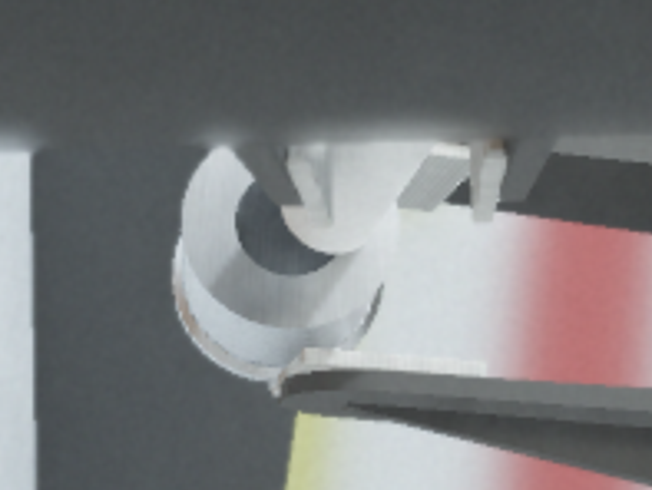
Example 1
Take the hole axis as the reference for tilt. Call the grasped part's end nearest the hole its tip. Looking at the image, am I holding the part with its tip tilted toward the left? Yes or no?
Yes
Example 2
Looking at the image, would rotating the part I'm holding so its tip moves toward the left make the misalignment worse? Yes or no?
Yes
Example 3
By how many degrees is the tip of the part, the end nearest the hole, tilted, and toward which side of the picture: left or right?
9° to the left
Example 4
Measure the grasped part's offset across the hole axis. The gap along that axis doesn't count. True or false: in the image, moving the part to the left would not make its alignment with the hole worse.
True
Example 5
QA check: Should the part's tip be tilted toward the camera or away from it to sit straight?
The tip should be tilted 13° away from the camera.
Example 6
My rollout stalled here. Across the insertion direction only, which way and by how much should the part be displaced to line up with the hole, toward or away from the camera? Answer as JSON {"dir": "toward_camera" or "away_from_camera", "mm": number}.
{"dir": "toward_camera", "mm": 2}
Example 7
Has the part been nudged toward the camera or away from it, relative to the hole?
Away from it
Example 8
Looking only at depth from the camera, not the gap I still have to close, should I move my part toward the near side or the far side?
Toward the near side.
